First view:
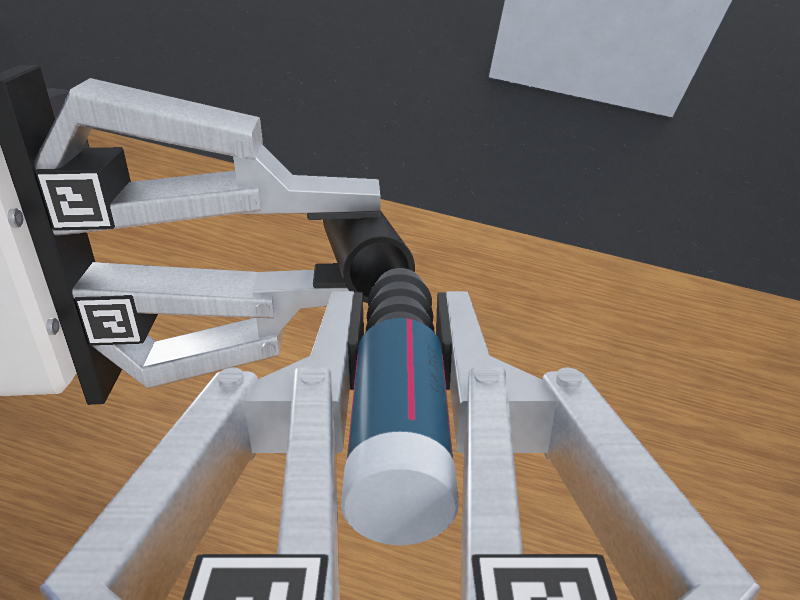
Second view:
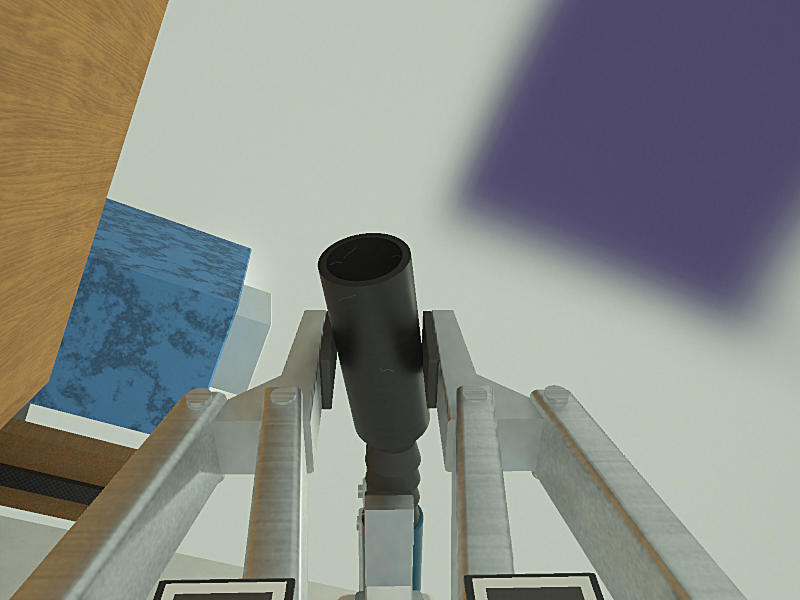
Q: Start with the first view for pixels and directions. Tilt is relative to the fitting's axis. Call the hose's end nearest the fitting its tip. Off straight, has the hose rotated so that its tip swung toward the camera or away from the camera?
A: Toward the camera

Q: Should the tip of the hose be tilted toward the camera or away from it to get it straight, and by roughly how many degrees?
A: Away from the camera, 7.9°

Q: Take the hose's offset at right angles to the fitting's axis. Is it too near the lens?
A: No

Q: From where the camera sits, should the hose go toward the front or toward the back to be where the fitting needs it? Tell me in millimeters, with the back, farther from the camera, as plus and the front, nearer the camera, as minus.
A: -1 mm

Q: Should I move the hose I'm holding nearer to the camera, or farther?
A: I should move it nearer.

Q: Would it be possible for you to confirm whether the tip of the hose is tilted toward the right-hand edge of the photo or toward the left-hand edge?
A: It is tilted toward the right-hand edge.

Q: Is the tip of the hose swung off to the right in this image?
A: Yes.

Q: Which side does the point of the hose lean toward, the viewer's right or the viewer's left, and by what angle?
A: The viewer's right, 12.3°

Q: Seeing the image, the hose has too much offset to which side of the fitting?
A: The left

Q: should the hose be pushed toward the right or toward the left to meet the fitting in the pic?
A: toward the right
